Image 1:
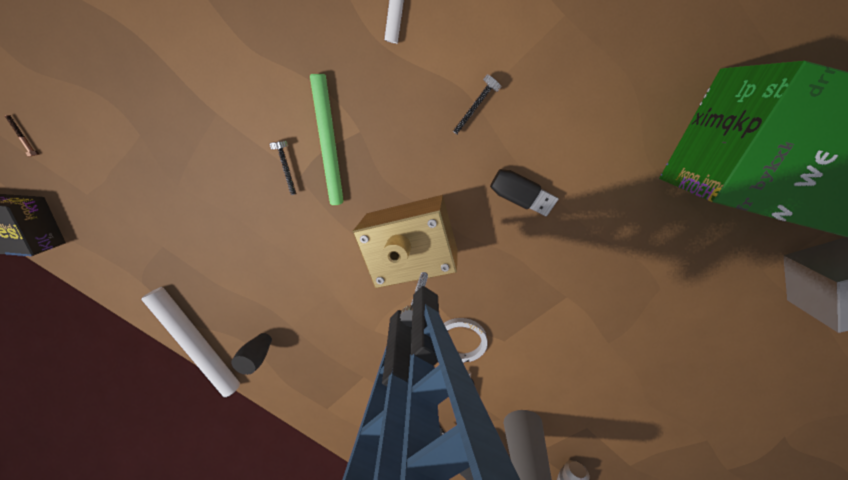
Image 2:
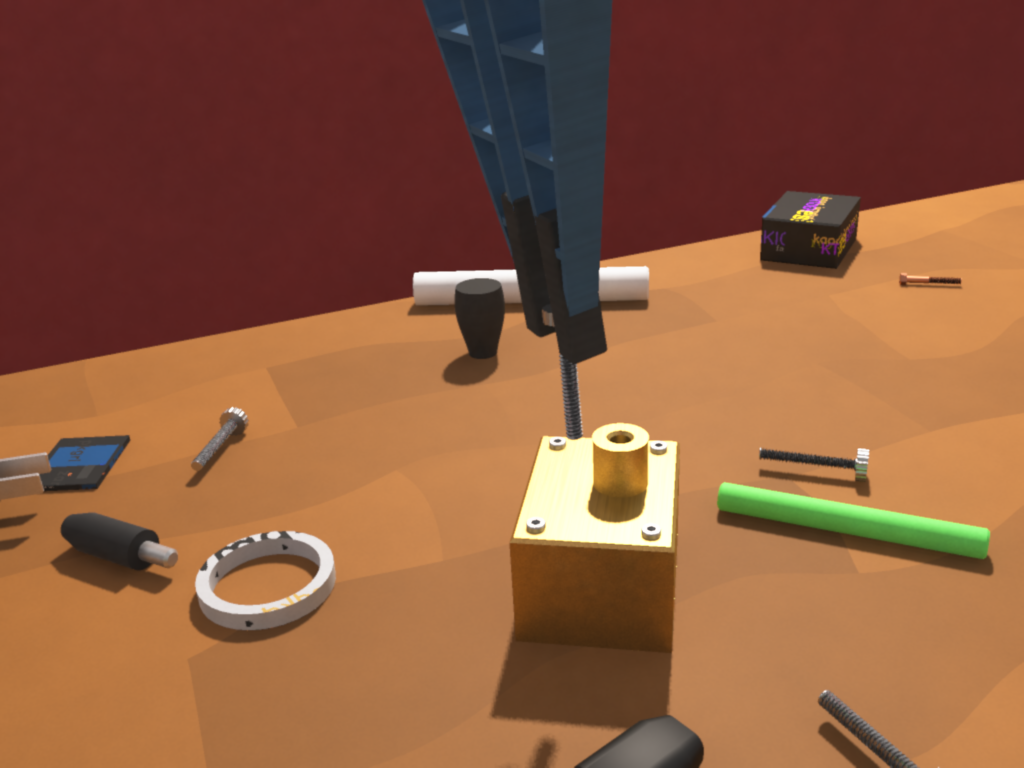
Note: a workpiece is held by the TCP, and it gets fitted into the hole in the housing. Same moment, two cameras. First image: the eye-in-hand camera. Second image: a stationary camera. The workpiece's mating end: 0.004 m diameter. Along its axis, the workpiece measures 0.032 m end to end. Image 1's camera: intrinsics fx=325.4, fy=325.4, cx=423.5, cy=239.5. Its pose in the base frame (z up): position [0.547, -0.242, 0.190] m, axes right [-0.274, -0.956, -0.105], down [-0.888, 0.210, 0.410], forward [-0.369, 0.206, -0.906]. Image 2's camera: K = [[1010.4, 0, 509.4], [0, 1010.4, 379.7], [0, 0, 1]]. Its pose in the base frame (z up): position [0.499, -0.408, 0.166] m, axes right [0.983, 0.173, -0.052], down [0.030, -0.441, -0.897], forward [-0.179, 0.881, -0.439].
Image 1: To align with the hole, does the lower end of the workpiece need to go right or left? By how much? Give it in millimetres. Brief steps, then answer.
Leading end at [424, 274], hole at [394, 256]
Gap along the axis ≈ 7.6 mm
Pushed straight in, it lands at [425, 267]
Its miss has a component of 33.3 px right
Scale that way ≈ 1.94 px/mm
Offset = 33.3 / 1.94 = 17.2 mm
Final answer: 17.2 mm left
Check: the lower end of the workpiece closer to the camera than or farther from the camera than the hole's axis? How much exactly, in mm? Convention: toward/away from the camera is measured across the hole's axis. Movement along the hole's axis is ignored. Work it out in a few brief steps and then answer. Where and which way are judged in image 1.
Image 1: leading end at [424, 274], hole at [394, 256]
Image 2: leading end at [574, 437], hole at [620, 437]
Let g be the gap along the axis, d the offset away from image 1's camera, and s the offset to the right in image 1
s ≈ 17.1 mm
In image 1 it looks 2.6 mm out along the axis: 0.49 g + 0.87 d - 0.09 s = 2.6
In image 2 it looks 0.0 mm out along the axis: 0.87 g + 0.29 d - 0.39 s = 0.0
Solving: g = 7.5 mm, d = 0.5 mm
Final answer: 0.5 mm farther
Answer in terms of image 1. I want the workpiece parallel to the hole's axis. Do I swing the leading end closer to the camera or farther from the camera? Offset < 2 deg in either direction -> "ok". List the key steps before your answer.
If it were straight, the workpiece would be seen about 31° from end-on
It's seen about 37° from end-on
Its rear end leans 37 - 31 = 6° farther from the camera, so its leading end points closer to the camera
Final answer: Farther
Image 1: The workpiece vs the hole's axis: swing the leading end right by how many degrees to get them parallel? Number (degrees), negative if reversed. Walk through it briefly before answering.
Leading end at [424, 274]
30 mm back along its center line: [412, 316]
If it were straight, that would be at [416, 311]
The difference has a component of 2.9 px left
At about 2.42 px/mm, that's 2.9 / 2.42 = 1.2 mm
Its rear end leans asin(1.2 / 30) = 2° that way, so its leading end points right
Final answer: -2
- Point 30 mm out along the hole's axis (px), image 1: [381, 288]
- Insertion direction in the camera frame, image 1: [0.11, -0.41, 0.91]
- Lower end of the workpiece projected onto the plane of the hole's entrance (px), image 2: [575, 465]
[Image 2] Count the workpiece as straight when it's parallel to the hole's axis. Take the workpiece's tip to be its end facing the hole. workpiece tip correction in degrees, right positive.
-3
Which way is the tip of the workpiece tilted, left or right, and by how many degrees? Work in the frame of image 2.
Right, 3 degrees
